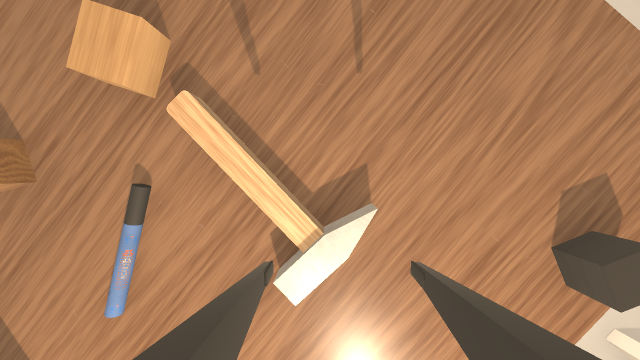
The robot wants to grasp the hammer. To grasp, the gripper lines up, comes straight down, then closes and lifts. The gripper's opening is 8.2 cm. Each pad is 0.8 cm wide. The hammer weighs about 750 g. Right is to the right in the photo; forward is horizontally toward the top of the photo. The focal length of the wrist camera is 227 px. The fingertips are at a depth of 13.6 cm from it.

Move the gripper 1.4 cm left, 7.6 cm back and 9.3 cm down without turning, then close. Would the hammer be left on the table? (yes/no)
yes

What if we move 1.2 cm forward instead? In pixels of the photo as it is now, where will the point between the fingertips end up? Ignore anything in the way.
(341, 247)

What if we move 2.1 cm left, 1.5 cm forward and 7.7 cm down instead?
(313, 214)

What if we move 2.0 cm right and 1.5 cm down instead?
(369, 256)

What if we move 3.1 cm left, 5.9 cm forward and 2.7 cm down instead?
(294, 168)
